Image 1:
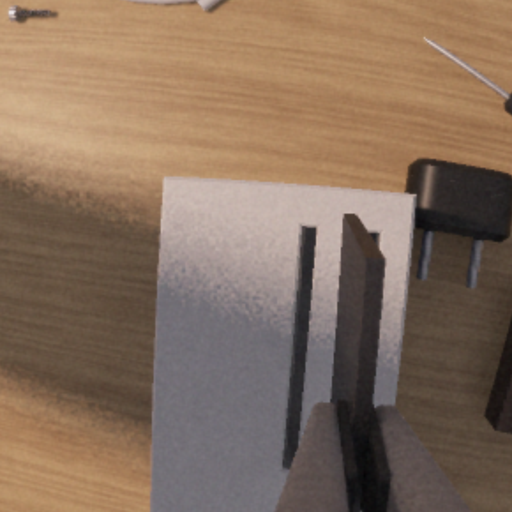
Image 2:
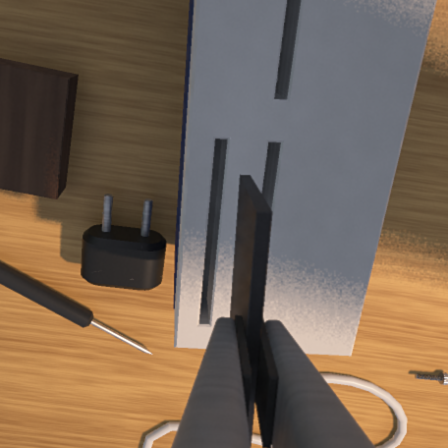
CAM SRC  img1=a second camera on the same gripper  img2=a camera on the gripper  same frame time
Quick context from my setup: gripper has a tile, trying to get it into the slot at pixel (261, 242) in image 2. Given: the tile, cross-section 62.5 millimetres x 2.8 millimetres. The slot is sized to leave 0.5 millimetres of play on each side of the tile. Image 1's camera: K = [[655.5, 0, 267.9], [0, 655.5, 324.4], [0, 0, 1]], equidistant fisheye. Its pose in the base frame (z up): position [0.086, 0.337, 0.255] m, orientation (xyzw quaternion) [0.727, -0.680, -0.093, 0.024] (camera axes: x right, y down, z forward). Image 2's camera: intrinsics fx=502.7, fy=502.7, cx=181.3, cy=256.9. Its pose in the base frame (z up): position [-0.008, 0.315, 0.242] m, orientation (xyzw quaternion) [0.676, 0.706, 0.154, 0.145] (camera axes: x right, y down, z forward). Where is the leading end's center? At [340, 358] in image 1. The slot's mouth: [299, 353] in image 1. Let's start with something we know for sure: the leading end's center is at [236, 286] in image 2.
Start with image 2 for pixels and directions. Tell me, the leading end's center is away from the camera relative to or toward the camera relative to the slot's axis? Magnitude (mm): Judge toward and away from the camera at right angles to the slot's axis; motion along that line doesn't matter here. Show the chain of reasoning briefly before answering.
Image 2: leading end at [236, 286], slot at [261, 242]
Image 1: leading end at [340, 358], slot at [299, 353]
Let g be the gap along the axis, d the offset away from image 2's camera, and s the offset to the right in image 2
s ≈ -10.7 mm
In image 2 it looks 9.1 mm out along the axis: 0.41 g + 0.91 d + 0.07 s = 9.1
In image 1 it looks -1.3 mm out along the axis: 0.21 g - 0.83 d + 0.52 s = -1.3
Solving: g = 22.7 mm, d = 0.6 mm
Answer: away, 0.6 mm
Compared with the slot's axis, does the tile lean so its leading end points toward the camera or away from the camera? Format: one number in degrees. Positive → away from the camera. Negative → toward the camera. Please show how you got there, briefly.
If it were straight, the tile would be seen about 28° from end-on
It's seen about 20° from end-on
Its rear end leans 28 - 20 = 8° toward the camera, so its leading end points away from the camera
Answer: 8
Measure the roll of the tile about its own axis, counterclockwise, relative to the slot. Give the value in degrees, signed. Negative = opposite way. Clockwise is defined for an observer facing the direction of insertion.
2
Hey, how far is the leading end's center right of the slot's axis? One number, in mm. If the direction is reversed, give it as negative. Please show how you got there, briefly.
Leading end at [236, 286], slot at [261, 242]
Gap along the axis ≈ 22.7 mm
Pushed straight in, it lands at [229, 253]
Its miss has a component of 33.9 px left
Scale that way ≈ 3.16 px/mm
Offset = 33.9 / 3.16 = 10.7 mm
Answer: -10.7
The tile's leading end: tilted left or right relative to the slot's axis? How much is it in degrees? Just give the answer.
right, 1 deg
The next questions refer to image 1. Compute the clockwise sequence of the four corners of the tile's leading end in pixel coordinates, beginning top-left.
[343, 213], [356, 214], [335, 484], [323, 483]
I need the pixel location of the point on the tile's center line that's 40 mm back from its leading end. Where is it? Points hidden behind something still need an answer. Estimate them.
[353, 443]
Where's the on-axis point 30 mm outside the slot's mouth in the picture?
[290, 382]
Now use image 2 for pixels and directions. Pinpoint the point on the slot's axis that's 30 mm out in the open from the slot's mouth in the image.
[278, 286]
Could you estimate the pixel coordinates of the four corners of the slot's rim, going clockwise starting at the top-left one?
[268, 142], [281, 142], [255, 327], [244, 327]
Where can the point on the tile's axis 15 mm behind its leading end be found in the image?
[240, 307]
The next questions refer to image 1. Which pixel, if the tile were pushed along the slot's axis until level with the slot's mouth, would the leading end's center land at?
[339, 339]
